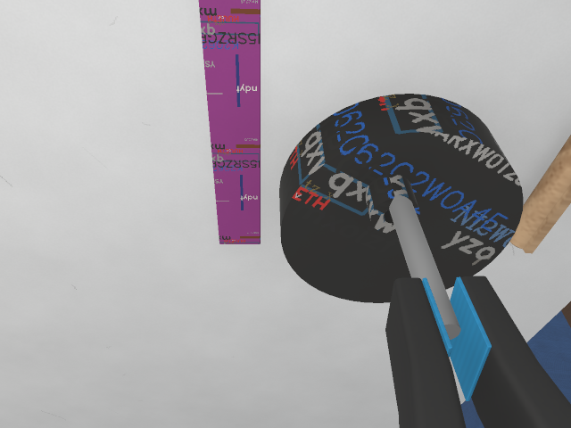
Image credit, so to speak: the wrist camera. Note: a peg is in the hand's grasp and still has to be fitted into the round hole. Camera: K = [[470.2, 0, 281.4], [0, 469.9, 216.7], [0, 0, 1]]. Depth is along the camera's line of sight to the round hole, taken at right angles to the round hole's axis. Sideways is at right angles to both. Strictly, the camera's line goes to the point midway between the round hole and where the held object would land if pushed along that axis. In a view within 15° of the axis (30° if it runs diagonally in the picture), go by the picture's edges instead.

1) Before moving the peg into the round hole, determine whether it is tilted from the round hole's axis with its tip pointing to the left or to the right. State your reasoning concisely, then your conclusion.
Tip at x=397, y=197
30 mm back along its center line: x=419, y=260
If it were straight, that would be at x=417, y=262
The difference has a component of 3.0 px to the right
At about 3.35 px/mm, that's 3.0 / 3.35 = 0.9 mm
Its back end leans asin(0.9 / 30) = 2° that way, so its tip points to the left
Answer: left
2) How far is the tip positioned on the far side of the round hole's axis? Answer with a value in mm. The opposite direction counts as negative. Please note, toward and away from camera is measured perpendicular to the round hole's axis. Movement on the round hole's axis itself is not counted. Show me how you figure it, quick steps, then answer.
Tip at x=397, y=197, round hole at x=395, y=216
Gap along the axis ≈ 0.2 mm
Pushed straight in, it lands at x=397, y=197
Its miss has a component of 17.4 px nearer to the camera
Scale that way ≈ 1.96 px/mm
Offset = 17.4 / 1.96 = 8.9 mm
Answer: -8.9
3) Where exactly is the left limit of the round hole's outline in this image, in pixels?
x=383, y=219
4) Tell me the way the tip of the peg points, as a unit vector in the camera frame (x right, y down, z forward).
[-0.05, -0.68, 0.74]
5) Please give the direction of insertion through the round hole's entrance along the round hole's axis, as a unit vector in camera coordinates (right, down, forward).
[-0.02, -0.69, 0.72]
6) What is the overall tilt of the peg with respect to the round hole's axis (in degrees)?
2
